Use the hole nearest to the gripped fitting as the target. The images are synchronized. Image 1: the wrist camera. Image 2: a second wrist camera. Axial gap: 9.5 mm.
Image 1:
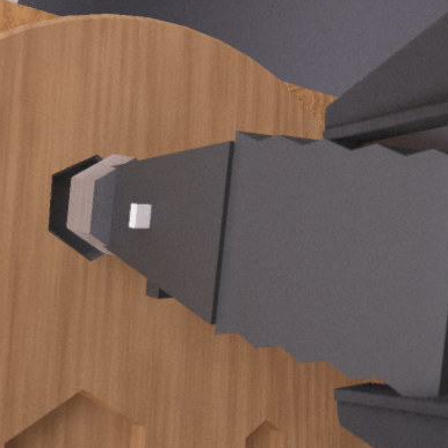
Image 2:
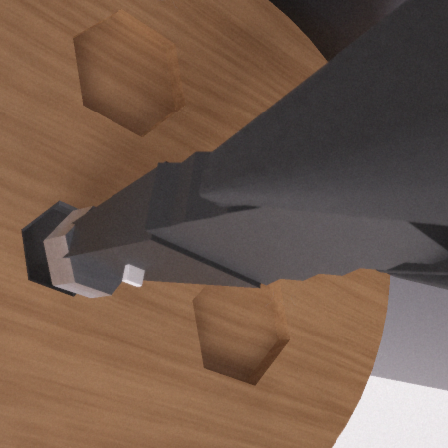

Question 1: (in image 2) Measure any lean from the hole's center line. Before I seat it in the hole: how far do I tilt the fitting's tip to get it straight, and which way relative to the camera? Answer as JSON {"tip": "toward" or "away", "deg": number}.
{"tip": "away", "deg": 11.9}

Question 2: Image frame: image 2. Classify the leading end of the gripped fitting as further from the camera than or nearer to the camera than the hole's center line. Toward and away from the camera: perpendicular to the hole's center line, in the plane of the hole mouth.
Nearer

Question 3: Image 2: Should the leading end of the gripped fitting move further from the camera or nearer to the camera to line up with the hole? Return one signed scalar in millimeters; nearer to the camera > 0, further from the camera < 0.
-1.7

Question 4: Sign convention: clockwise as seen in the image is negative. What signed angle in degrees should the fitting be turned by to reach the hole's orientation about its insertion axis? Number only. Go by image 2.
-4.5
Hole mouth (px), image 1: (94, 207)
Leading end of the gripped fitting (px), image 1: (104, 203)
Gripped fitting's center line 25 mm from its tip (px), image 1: (179, 218)
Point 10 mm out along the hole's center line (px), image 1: (117, 204)
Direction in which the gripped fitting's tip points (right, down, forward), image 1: [-0.77, -0.11, 0.62]
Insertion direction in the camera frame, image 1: [-0.73, 0.09, 0.68]
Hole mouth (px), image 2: (66, 248)
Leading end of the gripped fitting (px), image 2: (78, 254)
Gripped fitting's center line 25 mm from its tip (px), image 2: (147, 241)
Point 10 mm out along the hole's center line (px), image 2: (83, 243)
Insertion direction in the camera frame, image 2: [-0.67, 0.21, 0.71]
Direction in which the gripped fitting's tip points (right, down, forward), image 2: [-0.81, 0.20, 0.56]
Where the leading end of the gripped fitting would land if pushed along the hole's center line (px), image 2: (62, 258)
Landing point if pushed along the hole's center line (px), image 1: (82, 206)
